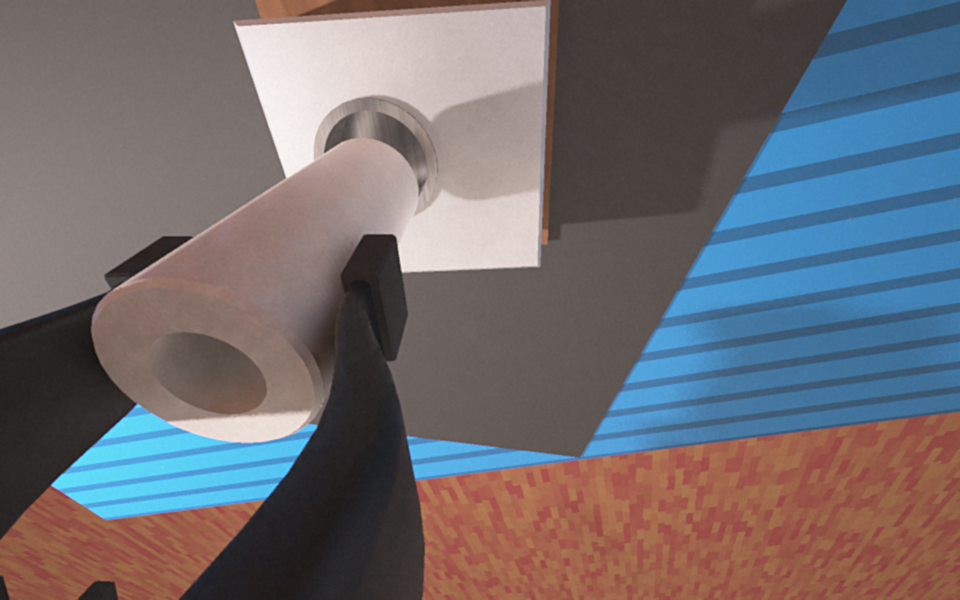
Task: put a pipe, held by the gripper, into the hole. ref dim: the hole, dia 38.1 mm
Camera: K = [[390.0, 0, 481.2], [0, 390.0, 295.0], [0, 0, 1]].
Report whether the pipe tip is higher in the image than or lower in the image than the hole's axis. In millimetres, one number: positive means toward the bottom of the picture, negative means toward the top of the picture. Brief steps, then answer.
Tip at x=370, y=189, hole at x=376, y=166
Gap along the axis ≈ 16.0 mm
Pushed straight in, it lands at x=380, y=174
Its miss has a component of 8.7 px toward the bottom of the picture
Scale that way ≈ 2.7 px/mm
Offset = 8.7 / 2.7 = 3.2 mm
Answer: +3.2
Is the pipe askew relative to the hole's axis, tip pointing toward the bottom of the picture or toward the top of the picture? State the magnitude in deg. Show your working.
Tip at x=370, y=189
50 mm back along its center line: x=313, y=255
If it were straight, that would be at x=320, y=261
The difference has a component of 5.9 px toward the top of the picture
At about 3.81 px/mm, that's 5.9 / 3.81 = 1.5 mm
Its tail end leans asin(1.5 / 50) = 2° that way, so its tip points toward the bottom of the picture
Answer: 2 degrees down
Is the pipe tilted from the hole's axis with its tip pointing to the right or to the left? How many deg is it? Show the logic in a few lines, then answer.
Tip at x=370, y=189
50 mm back along its center line: x=313, y=255
If it were straight, that would be at x=320, y=261
The difference has a component of 5.4 px to the left
At about 4.18 px/mm, that's 5.4 / 4.18 = 1.3 mm
Its tail end leans asin(1.3 / 50) = 1° that way, so its tip points to the right
Answer: 1 degree right
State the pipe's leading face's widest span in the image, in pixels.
104
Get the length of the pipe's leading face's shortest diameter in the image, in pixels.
88
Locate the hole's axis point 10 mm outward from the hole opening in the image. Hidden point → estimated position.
x=369, y=174
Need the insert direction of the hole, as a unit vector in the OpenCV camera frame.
[0.01, -0.57, 0.82]
